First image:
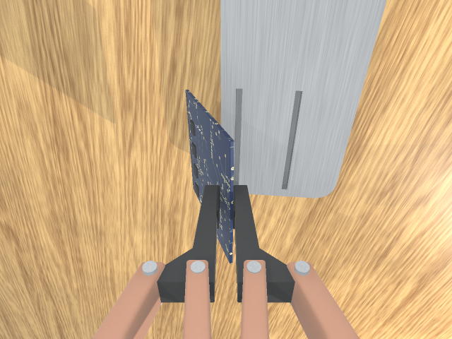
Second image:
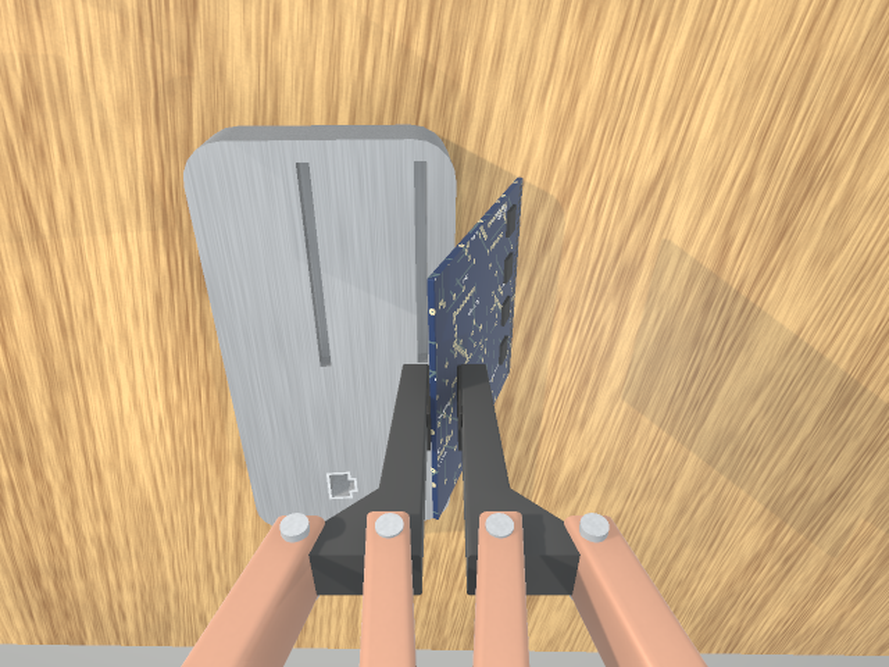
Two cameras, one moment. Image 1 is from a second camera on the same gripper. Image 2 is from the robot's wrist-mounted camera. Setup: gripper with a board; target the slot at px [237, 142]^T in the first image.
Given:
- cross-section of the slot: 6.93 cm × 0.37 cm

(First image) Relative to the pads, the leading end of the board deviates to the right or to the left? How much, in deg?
Left, 20.9°
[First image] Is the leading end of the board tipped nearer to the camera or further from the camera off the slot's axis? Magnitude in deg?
Further, 8.1°
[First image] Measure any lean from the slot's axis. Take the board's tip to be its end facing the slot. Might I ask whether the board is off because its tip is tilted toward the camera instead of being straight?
No
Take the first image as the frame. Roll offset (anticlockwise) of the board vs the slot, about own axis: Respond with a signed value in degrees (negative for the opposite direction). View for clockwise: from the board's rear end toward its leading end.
0.6
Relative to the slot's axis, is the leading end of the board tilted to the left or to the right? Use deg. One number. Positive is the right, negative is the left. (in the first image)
-24.7
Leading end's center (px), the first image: [190, 143]
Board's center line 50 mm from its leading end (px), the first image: [218, 188]
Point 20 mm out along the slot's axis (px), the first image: [235, 159]
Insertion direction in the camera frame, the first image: [0.09, -0.56, 0.83]
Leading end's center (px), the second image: [513, 283]
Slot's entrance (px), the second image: [421, 271]
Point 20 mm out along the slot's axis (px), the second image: [425, 300]
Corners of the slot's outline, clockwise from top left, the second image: [413, 161], [426, 160], [428, 362], [417, 362]
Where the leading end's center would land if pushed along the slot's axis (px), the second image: [509, 273]
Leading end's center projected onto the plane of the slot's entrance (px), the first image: [193, 138]
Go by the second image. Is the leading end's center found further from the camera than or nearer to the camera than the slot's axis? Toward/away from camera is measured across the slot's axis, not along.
Further
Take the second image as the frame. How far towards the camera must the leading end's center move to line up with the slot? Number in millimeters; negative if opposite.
9
